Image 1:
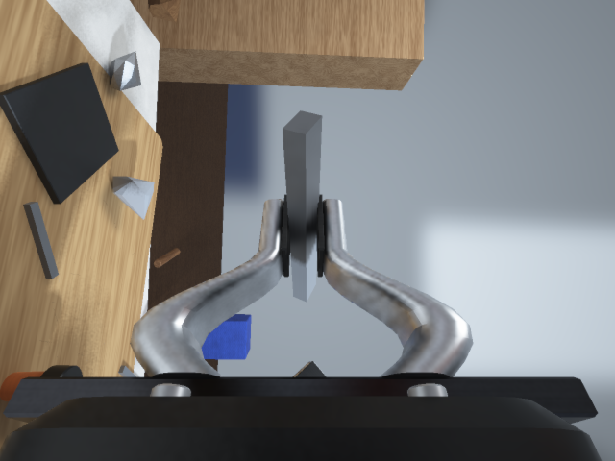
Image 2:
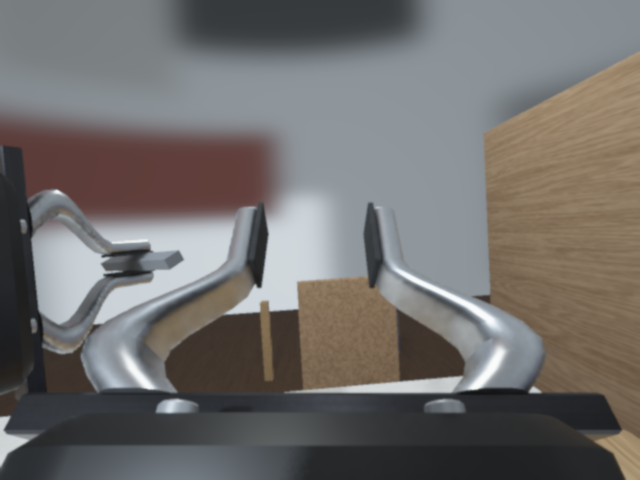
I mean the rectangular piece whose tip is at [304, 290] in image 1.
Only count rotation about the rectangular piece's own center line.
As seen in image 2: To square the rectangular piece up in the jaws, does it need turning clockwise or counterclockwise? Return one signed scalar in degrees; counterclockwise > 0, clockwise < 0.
-25
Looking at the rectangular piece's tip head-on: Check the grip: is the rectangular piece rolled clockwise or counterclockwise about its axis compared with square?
Counterclockwise
